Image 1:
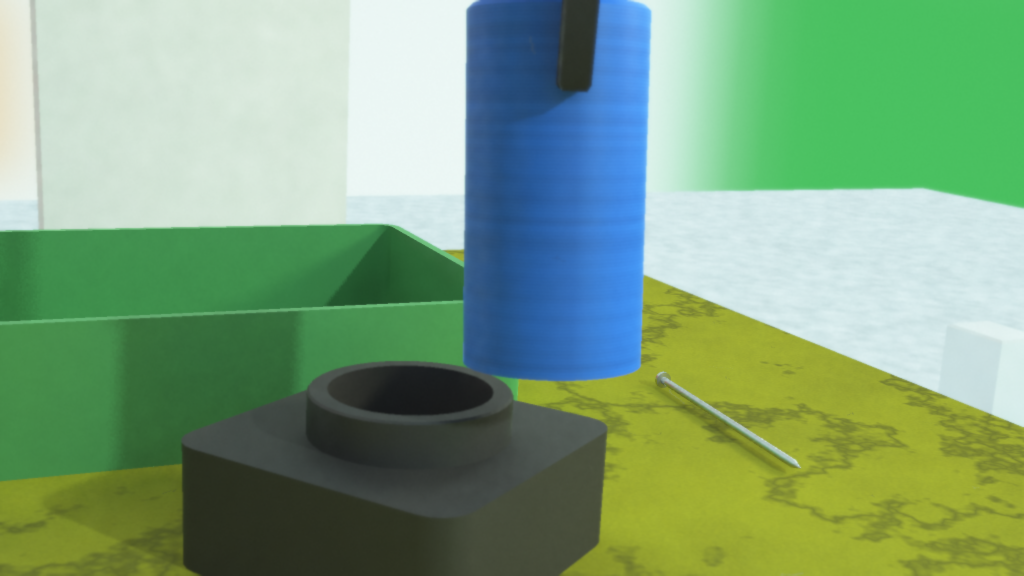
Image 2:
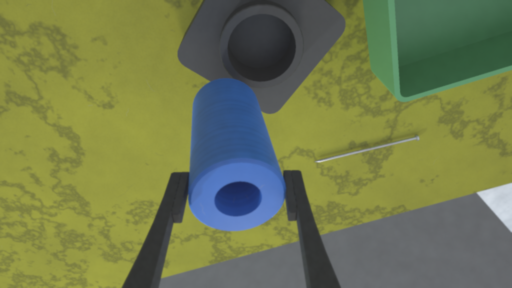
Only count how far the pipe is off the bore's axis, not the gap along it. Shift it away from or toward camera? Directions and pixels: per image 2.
Toward
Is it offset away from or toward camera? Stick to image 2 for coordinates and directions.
Away
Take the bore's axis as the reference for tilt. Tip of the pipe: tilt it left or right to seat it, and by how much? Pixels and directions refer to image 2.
Right by 5°
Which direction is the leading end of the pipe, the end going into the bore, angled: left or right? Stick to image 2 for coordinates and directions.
left
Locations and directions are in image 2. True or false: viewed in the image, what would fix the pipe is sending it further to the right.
True
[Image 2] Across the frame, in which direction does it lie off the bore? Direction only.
left
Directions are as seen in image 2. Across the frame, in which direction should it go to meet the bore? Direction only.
right
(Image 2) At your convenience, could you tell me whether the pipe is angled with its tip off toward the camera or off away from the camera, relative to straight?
Away
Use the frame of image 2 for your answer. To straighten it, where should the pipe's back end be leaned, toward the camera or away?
It should be leaned away from the camera.
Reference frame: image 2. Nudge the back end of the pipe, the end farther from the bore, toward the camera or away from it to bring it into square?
Away from it
